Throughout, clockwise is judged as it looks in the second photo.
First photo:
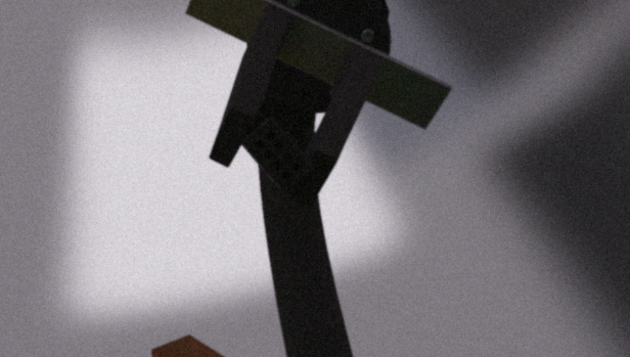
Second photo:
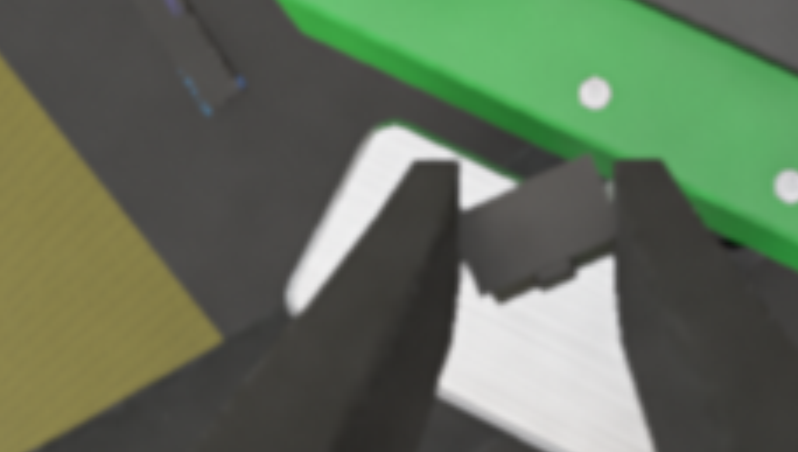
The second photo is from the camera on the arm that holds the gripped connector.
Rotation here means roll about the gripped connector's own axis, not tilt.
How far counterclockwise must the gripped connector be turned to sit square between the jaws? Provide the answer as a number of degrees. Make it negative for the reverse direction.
-24
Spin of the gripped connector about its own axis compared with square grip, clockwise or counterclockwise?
Counterclockwise
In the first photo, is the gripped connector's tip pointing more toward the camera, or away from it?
Toward
